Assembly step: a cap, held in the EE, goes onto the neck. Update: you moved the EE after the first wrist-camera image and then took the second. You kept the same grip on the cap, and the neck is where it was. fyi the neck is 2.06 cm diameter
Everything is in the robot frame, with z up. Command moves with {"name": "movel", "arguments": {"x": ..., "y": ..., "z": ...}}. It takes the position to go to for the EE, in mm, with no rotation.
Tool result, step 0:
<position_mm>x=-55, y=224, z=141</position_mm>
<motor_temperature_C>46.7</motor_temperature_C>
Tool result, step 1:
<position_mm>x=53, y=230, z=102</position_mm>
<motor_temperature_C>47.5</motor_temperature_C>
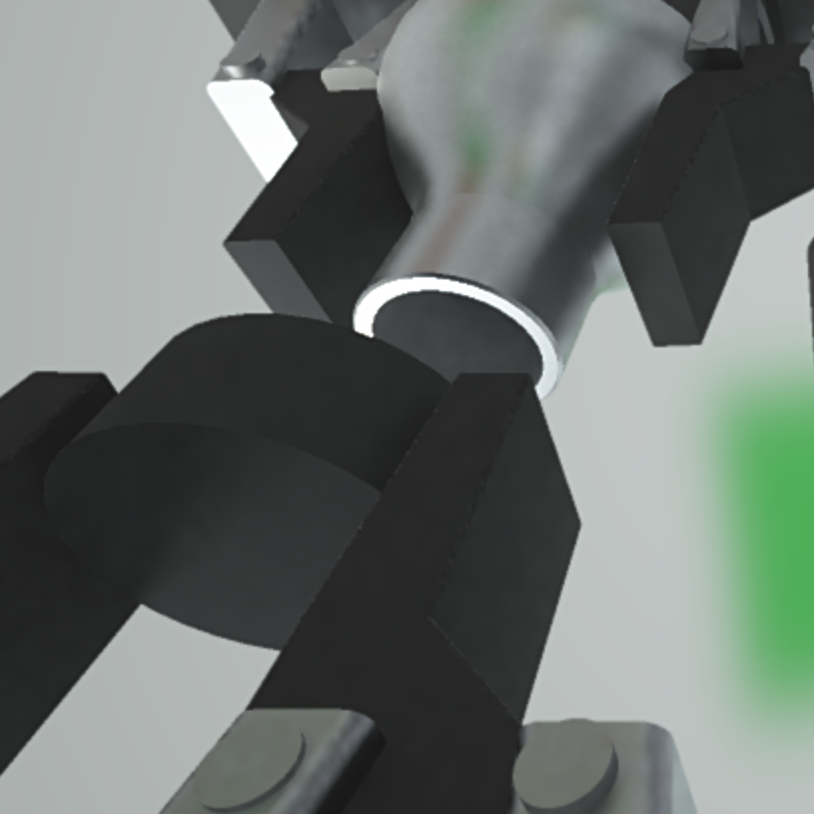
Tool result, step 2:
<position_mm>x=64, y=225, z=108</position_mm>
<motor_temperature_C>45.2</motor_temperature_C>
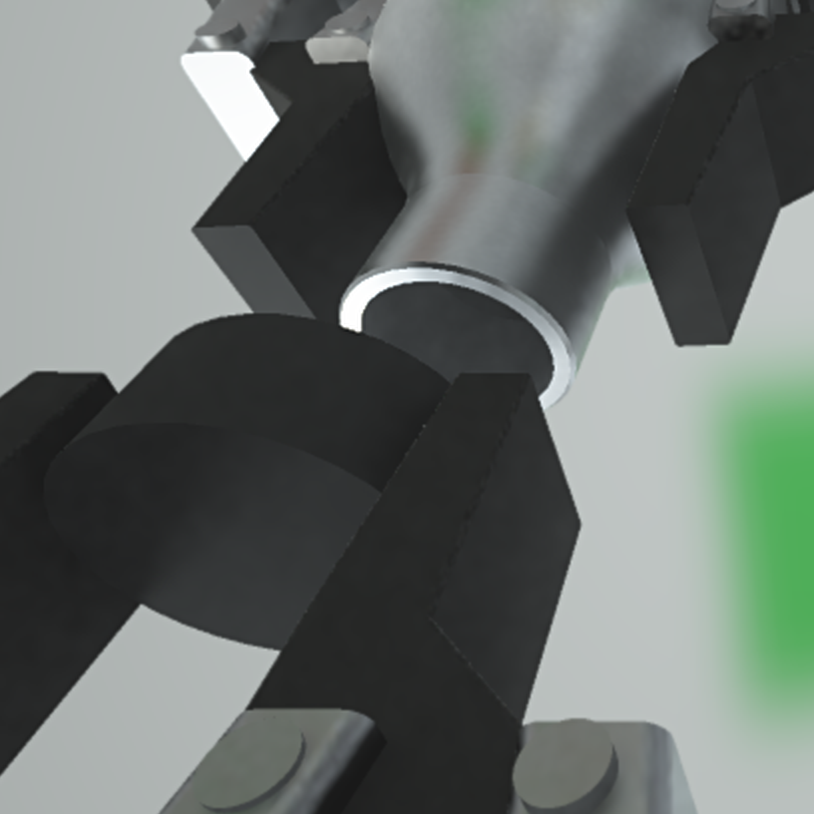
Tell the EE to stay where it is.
{"name": "movel", "arguments": {"x": 64, "y": 225, "z": 108}}
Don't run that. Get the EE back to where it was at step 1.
{"name": "movel", "arguments": {"x": 53, "y": 230, "z": 102}}
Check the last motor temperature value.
45.2 C
